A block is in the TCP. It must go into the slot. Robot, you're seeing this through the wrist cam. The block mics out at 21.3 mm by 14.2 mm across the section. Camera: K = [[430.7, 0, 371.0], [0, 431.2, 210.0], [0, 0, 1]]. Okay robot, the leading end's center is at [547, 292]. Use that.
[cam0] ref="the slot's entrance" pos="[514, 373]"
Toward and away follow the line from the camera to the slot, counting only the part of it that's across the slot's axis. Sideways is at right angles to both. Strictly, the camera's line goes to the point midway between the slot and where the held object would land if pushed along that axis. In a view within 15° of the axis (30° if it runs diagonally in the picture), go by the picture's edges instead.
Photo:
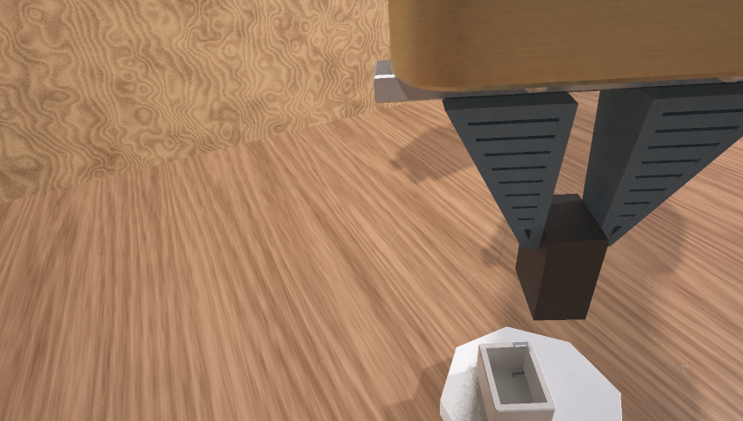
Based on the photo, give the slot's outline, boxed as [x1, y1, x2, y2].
[485, 346, 547, 404]
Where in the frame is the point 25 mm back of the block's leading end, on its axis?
[562, 225]
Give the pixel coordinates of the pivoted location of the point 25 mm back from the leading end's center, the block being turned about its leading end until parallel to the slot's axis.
[562, 225]
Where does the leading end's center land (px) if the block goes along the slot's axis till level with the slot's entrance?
[530, 371]
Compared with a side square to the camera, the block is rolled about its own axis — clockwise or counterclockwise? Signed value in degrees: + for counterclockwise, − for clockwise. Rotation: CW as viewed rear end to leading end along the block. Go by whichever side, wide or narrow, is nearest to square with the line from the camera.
24
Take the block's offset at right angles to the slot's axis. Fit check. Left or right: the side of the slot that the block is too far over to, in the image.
Right
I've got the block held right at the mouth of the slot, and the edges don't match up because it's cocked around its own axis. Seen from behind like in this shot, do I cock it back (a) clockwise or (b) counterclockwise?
b
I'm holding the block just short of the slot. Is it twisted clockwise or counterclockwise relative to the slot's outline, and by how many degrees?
Clockwise, 2 degrees.
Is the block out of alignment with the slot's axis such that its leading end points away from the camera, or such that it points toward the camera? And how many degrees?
0 degrees
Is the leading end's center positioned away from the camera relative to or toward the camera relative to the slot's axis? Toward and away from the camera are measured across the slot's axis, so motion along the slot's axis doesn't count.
Away
